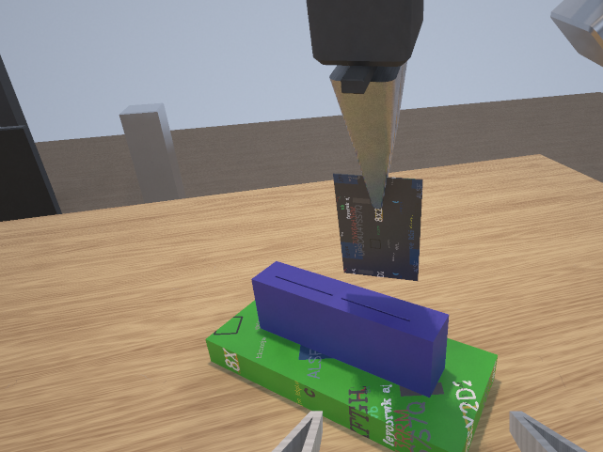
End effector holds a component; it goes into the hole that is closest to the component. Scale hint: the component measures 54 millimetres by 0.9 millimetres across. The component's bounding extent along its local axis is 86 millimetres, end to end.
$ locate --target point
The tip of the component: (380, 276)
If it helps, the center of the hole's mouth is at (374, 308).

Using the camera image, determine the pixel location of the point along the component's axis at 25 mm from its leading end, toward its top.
(379, 251)
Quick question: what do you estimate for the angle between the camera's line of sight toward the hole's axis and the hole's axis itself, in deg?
51°
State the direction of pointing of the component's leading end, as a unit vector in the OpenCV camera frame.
[0.04, 0.78, 0.63]
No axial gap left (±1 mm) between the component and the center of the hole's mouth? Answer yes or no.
no
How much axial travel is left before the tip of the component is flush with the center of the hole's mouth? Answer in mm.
16.4 mm
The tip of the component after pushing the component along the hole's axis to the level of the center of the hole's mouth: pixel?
(380, 295)
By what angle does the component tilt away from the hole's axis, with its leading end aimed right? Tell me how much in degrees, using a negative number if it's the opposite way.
1
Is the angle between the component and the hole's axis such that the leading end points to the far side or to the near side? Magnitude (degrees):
far side, 12°
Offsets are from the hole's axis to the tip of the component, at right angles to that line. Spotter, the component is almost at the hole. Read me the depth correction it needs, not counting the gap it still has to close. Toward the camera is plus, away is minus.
+15.7 mm
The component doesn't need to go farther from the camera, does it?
No, it doesn't.
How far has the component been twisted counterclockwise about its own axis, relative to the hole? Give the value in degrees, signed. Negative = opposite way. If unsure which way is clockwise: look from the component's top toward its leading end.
18
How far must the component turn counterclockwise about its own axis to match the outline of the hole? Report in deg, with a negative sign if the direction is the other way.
-18
